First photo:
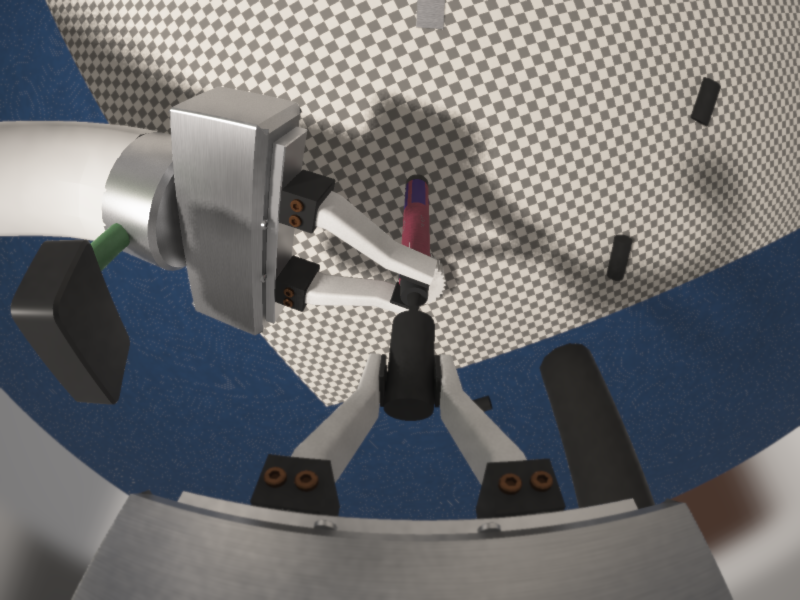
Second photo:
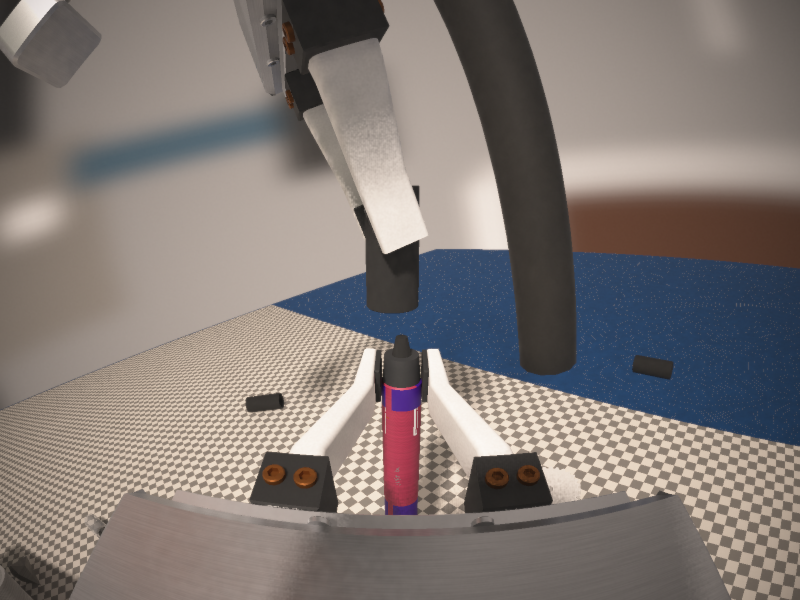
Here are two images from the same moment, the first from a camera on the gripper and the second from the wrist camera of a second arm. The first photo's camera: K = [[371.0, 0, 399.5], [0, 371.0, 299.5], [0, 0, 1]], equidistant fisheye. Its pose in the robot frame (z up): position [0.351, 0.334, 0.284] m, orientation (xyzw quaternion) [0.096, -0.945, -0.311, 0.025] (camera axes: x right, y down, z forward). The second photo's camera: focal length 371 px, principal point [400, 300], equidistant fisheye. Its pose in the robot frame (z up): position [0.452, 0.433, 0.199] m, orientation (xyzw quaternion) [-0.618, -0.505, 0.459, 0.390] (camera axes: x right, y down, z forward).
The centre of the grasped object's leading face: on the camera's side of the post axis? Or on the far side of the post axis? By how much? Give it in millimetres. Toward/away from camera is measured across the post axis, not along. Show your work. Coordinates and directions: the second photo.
The second photo: leading end at [392, 305], post at [401, 336]
The first photo: leading end at [413, 323], post at [414, 308]
Let g be the gap along the axis, d the offset away from the second photo's camera, and s the offset to the right in the second photo
s ≈ -3.2 mm
In the second photo it looks 10.9 mm out along the axis: 0.93 g + 0.36 d = 10.9
In the first photo it looks 0.0 mm across the axis (right is positive): 0.97 d - 0.26 s = 0.0
Solving: g = 12.1 mm, d = -0.9 mm
Answer: 0.9 mm to the camera's side

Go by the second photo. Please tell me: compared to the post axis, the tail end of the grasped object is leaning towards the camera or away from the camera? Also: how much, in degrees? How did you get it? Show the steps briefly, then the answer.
Leading end at [392, 305]
10 mm back along its center line: [392, 277]
If it were straight, that would be at [392, 277]
The difference has a component of 0.1 px towards the camera
At about 0.61 px/mm, that's 0.1 / 0.61 = 0.2 mm
Its tail end leans asin(0.2 / 10) = 1° that way, so its leading end points away from the camera
Answer: 1 degree towards

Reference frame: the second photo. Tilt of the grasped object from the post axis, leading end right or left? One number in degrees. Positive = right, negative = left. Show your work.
Leading end at [392, 305]
10 mm back along its center line: [392, 277]
If it were straight, that would be at [392, 277]
The difference has a component of 0.0 px left
At about 2.91 px/mm, that's 0.0 / 2.91 = 0.0 mm
Its tail end leans asin(0.0 / 10) = 0° that way
Answer: 0

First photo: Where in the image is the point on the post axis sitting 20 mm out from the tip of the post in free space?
[413, 343]

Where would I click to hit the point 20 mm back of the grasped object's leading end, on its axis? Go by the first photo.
[411, 362]

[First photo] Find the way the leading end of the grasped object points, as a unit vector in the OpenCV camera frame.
[0.07, -0.72, 0.69]

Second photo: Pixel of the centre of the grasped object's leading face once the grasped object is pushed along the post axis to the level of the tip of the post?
[392, 337]

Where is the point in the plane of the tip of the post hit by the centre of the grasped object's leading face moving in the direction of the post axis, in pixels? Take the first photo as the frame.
[414, 303]
